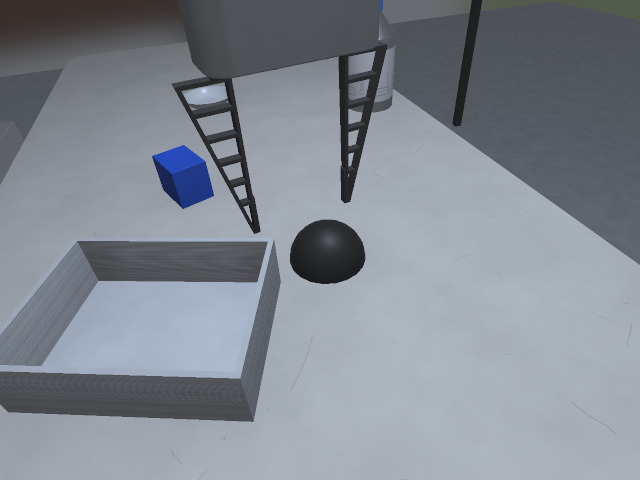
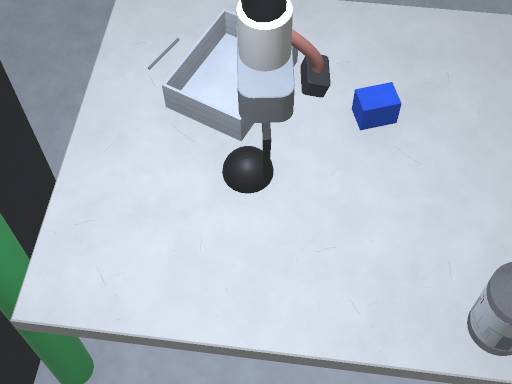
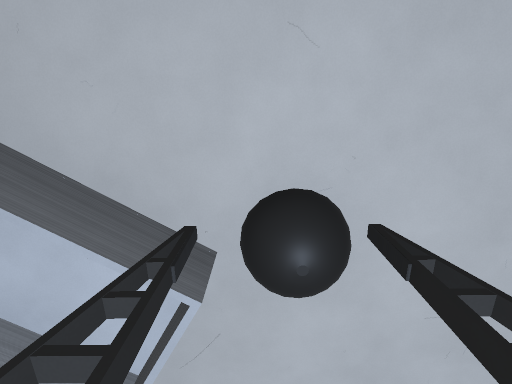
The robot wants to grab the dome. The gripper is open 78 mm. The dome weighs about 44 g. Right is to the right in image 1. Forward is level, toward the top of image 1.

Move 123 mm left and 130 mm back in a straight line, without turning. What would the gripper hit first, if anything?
The tray
